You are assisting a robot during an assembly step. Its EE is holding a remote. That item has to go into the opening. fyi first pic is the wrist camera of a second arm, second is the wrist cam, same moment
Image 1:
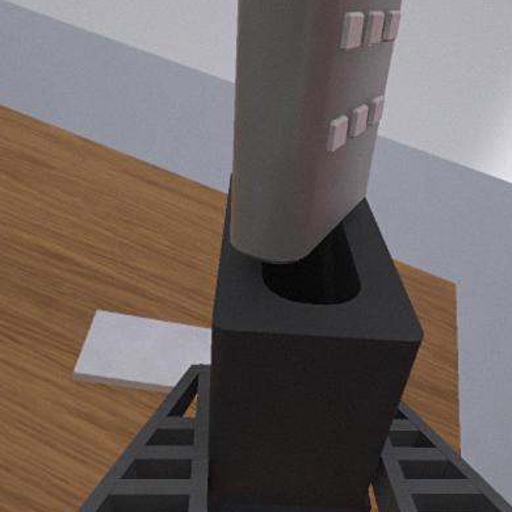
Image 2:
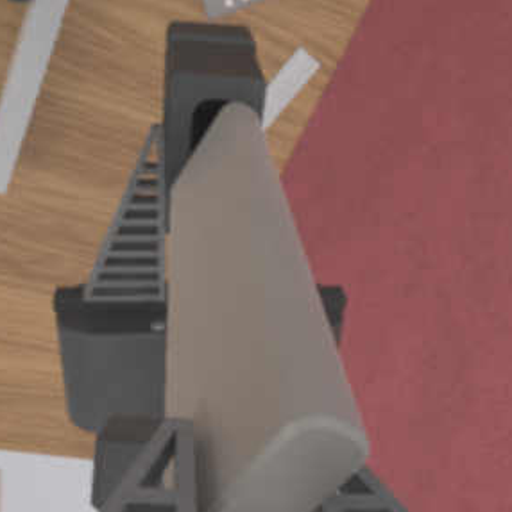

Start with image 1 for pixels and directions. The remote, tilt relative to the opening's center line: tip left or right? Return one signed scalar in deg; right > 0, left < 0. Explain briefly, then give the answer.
Tip at (305, 218)
20 mm back along its center line: (320, 93)
If it were straight, that would be at (323, 94)
The difference has a component of 3.5 px left
At about 6.86 px/mm, that's 3.5 / 6.86 = 0.5 mm
Its rear end leans asin(0.5 / 20) = 1° that way, so its tip points right
=> 1
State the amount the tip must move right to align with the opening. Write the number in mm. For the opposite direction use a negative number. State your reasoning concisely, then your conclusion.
Tip at (305, 218), opening at (304, 234)
Gap along the axis ≈ 2.0 mm
Pushed straight in, it lands at (303, 228)
Its miss has a component of 1.4 px left
Scale that way ≈ 5.92 px/mm
Offset = 1.4 / 5.92 = 0.2 mm
=> 0.2
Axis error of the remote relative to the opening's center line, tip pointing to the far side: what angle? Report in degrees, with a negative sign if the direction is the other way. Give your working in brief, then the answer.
If it were straight, the remote would be seen about 64° from end-on
It's seen about 66° from end-on
Its rear end leans 66 - 64 = 2° to the far side, so its tip points to the near side
=> -2
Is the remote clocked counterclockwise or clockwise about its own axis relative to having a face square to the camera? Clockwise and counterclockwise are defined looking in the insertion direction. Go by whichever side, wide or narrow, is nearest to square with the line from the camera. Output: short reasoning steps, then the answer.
Across its tip, its midline runs from (278, 210) to (333, 225)
Square to the camera, that would run from (275, 214) to (335, 221)
So it's rolled about 20° clockwise
=> Clockwise
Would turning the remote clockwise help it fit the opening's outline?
No.
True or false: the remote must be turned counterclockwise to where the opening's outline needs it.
True
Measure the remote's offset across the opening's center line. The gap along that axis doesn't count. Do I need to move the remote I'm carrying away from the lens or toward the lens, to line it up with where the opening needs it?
I need to move it toward the lens.
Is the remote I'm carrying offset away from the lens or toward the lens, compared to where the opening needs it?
It's offset away from the lens.
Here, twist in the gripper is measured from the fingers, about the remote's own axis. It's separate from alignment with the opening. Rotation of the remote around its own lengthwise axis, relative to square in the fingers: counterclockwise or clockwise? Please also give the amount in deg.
Clockwise, 28°
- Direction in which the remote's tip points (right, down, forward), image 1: [-0.06, 0.85, 0.53]
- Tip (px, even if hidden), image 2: (213, 158)
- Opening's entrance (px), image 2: (212, 162)
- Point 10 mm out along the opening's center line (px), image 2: (214, 176)
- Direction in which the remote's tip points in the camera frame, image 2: [-0.03, -0.56, 0.83]
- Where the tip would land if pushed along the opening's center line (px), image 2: (213, 155)
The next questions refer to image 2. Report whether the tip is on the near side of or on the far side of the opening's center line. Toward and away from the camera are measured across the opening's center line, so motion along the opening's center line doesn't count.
Near side
